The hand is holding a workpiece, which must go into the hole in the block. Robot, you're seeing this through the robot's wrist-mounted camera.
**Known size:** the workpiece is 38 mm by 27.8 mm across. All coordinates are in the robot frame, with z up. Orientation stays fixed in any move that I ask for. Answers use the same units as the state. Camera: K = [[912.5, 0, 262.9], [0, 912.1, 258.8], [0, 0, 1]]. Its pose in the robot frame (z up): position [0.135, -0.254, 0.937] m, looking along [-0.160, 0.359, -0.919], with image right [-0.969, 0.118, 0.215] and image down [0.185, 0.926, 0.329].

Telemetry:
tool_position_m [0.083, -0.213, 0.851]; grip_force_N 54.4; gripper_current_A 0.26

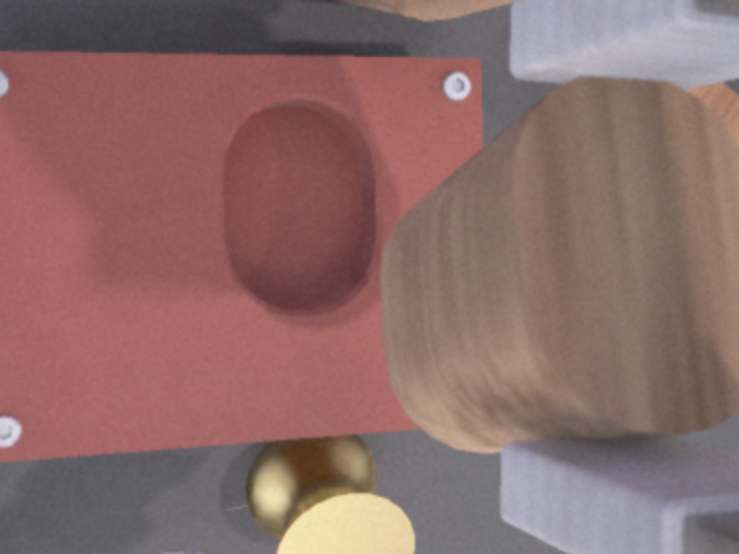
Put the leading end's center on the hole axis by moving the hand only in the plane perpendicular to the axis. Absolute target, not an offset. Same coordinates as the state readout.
[0.094, -0.232, 0.845]

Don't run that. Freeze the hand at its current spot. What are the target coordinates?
[0.083, -0.213, 0.851]
